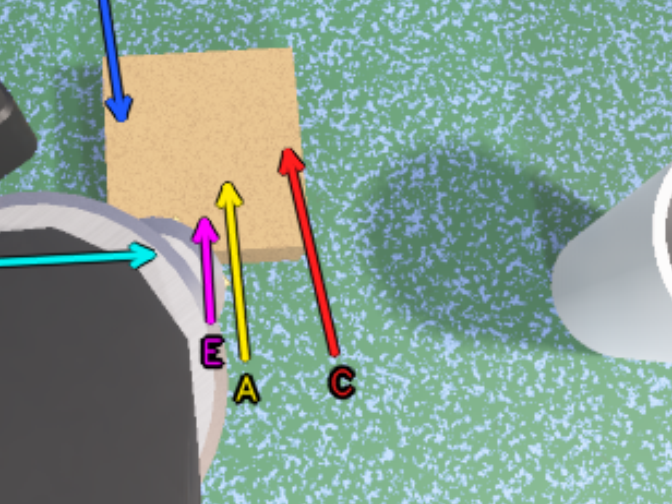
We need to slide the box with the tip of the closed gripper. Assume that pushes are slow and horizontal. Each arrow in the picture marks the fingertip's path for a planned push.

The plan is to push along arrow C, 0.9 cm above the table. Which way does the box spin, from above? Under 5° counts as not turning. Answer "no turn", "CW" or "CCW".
CCW
